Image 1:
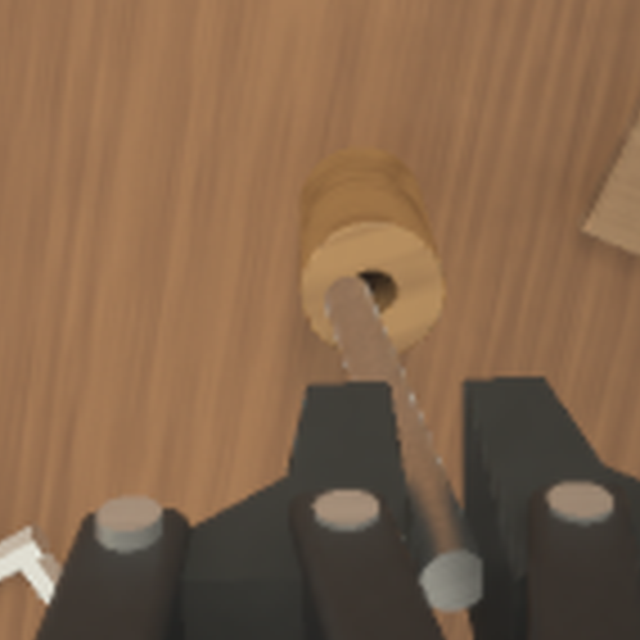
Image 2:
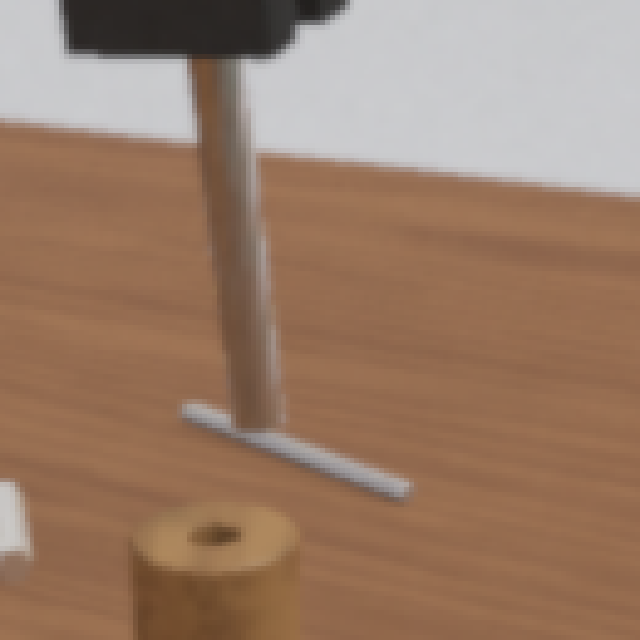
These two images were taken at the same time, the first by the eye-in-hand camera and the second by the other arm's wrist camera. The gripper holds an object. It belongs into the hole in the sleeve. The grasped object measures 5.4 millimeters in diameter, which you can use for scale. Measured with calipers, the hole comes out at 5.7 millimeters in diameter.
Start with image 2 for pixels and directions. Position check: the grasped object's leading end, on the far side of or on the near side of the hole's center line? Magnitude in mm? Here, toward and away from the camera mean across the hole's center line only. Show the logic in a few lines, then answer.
Image 2: tip at [258, 422], hole at [213, 534]
Image 1: tip at [347, 298], hole at [373, 292]
Let g be the gap along the axis, d the offset away from image 2's camera, and s the offset to the right in image 2
s ≈ 4.9 mm
In image 2 it looks 11.2 mm out along the axis: 0.92 g + 0.39 d = 11.2
In image 1 it looks -3.0 mm across the axis (right is positive): -0.96 d - 0.27 s = -3.0
Solving: g = 11.4 mm, d = 1.7 mm
Final answer: Far side, 1.7 mm
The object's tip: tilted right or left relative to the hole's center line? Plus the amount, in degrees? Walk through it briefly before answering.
Tip at [258, 422]
30 mm back along its center line: [224, 140]
If it were straight, that would be at [251, 129]
The difference has a component of 26.7 px left
At about 10.42 px/mm, that's 26.7 / 10.42 = 2.6 mm
Its rear end leans asin(2.6 / 30) = 5° that way, so its tip points right
Final answer: Right, 5 deg
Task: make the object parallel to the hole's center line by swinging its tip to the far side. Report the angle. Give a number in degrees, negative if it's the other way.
-5
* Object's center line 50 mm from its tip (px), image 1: [440, 545]
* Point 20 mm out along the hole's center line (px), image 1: [383, 360]
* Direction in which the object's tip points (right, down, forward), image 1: [-0.12, -0.30, 0.95]
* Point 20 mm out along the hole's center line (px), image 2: [207, 350]
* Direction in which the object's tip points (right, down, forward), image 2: [0.15, 0.82, 0.55]
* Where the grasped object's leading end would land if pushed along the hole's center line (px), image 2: [260, 525]
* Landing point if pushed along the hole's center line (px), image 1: [344, 263]
